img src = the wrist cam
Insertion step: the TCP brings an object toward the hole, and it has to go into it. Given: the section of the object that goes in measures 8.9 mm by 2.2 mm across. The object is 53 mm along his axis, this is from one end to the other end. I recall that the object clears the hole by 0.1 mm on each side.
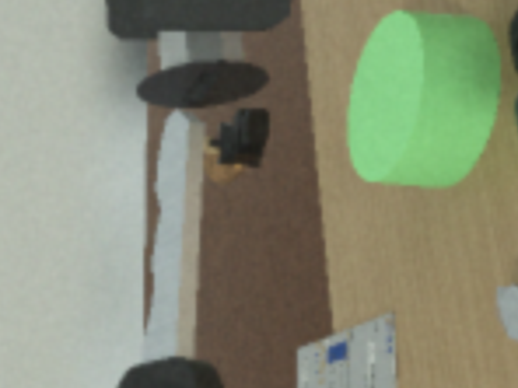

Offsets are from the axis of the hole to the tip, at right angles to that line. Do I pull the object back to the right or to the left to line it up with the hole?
right
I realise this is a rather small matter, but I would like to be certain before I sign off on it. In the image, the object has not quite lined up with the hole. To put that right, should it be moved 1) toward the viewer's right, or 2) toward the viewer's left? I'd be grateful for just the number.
1
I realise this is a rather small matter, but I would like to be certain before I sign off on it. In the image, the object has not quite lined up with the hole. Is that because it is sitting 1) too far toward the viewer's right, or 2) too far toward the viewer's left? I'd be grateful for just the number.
2
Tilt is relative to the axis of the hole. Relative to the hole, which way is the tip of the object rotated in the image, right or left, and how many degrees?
Right, 6 degrees
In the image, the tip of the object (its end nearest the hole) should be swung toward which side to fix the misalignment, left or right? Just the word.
left
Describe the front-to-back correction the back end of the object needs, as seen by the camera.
Leaning away from the camera
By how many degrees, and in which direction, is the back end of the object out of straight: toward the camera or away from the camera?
8°, toward the camera
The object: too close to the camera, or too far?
Too far
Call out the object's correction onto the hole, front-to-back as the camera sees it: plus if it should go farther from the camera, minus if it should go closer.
-8.7 mm
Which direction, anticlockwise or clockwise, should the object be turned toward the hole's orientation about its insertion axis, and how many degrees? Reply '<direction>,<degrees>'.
anticlockwise,15
